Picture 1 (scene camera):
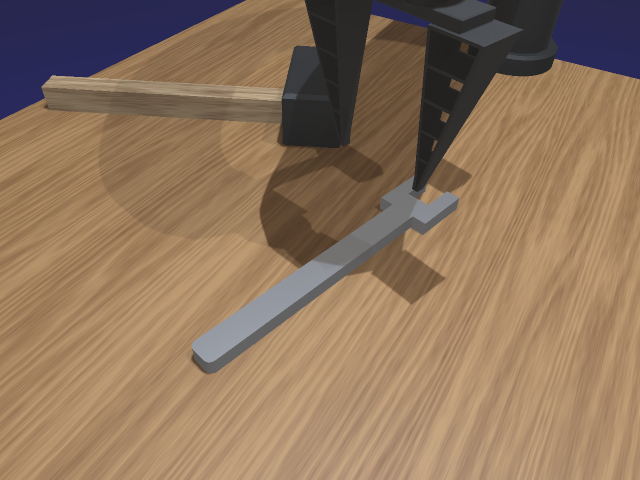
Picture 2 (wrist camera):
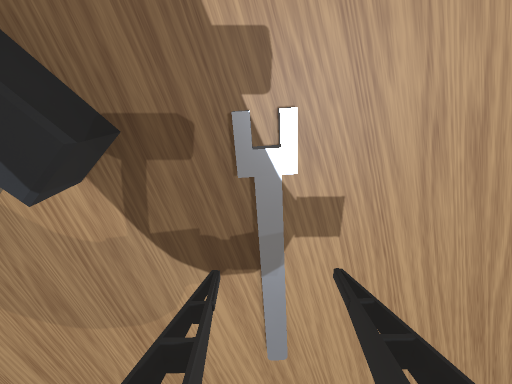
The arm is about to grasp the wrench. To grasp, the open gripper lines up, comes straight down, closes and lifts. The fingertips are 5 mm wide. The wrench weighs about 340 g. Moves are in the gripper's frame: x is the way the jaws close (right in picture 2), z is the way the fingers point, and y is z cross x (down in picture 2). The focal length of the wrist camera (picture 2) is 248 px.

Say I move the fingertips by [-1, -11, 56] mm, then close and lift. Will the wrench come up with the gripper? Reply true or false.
true
